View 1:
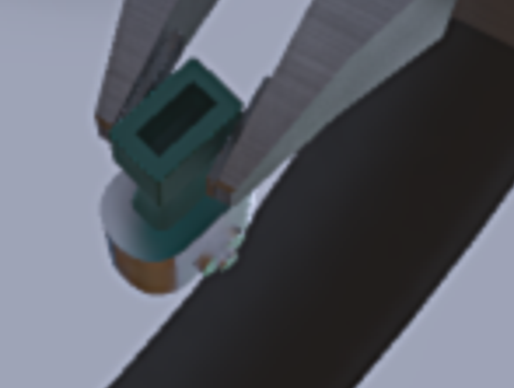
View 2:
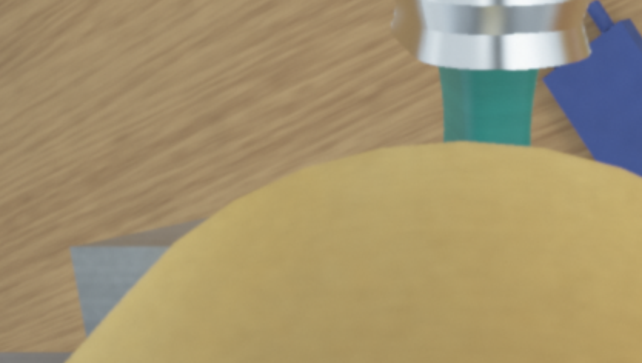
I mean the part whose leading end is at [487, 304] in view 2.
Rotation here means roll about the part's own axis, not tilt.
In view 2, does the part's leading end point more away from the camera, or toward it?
away
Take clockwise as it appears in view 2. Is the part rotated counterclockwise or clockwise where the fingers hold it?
counterclockwise
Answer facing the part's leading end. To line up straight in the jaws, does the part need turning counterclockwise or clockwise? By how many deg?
counterclockwise, 17 deg
